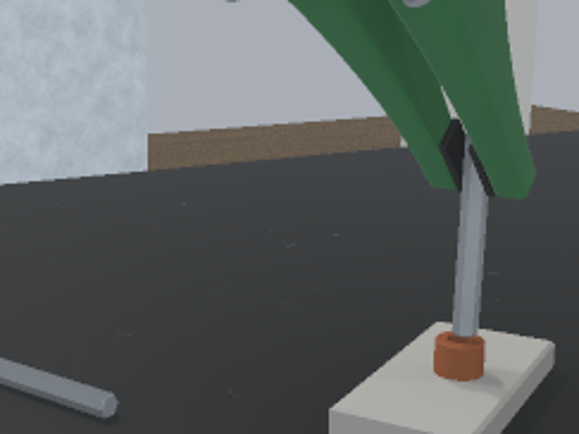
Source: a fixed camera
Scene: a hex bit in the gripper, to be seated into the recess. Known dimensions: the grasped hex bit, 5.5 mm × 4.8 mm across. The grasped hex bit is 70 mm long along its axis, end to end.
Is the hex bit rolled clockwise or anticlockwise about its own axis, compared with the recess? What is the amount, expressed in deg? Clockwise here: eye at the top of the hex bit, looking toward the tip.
Hard to tell from this view: probably between 31.0° clockwise and 12.0° anticlockwise. A closer look or another angle would help.
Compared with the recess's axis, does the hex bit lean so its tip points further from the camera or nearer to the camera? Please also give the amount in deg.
2.6° nearer
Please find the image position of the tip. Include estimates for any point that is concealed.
[464, 334]
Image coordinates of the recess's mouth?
[460, 338]
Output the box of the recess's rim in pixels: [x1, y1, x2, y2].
[446, 334, 474, 343]
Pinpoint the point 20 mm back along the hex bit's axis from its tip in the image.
[471, 243]
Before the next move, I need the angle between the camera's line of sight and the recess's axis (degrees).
70.7
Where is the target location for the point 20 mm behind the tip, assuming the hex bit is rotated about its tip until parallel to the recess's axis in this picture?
[469, 243]
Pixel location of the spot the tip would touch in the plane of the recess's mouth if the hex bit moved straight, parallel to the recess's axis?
[464, 340]
